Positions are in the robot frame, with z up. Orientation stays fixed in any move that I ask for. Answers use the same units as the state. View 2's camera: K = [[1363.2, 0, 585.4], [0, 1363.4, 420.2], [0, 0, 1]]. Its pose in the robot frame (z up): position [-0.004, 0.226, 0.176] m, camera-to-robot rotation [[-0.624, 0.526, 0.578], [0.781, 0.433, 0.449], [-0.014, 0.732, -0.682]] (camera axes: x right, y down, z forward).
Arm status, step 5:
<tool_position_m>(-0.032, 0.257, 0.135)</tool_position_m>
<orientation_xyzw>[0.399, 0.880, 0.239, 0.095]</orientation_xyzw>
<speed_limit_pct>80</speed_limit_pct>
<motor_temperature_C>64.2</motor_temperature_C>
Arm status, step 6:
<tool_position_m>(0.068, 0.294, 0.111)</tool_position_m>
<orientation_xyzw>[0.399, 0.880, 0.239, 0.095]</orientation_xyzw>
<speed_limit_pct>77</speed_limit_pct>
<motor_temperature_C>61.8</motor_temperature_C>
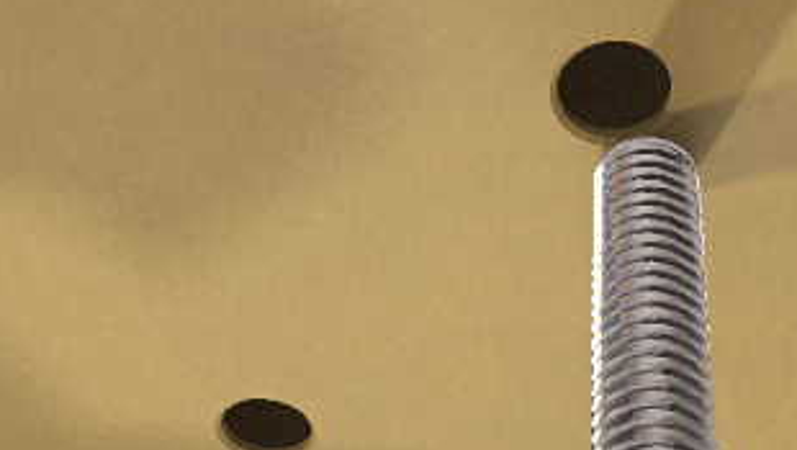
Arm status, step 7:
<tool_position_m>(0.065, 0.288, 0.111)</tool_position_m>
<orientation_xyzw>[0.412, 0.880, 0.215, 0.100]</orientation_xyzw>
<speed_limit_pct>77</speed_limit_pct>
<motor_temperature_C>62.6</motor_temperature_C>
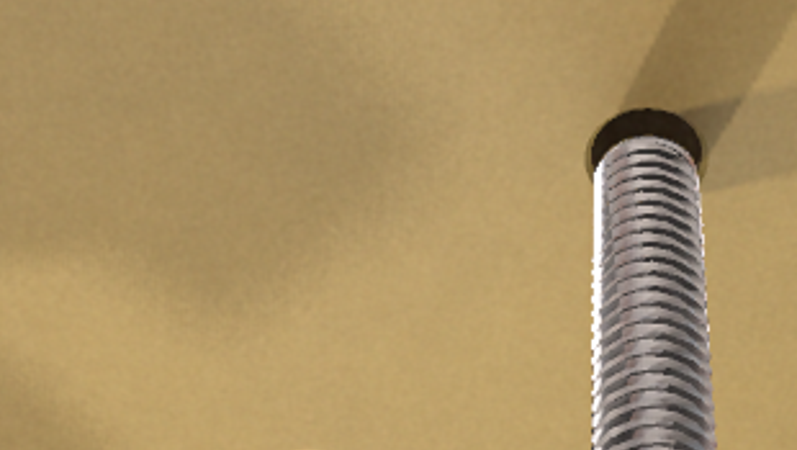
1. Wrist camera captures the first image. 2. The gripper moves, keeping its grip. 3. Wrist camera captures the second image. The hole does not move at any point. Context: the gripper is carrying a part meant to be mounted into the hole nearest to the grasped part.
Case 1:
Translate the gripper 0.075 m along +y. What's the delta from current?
(0.000, 0.075, 0.000)

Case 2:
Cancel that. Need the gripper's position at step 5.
(-0.032, 0.257, 0.135)

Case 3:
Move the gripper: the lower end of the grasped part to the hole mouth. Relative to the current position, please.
(-0.001, 0.000, -0.002)
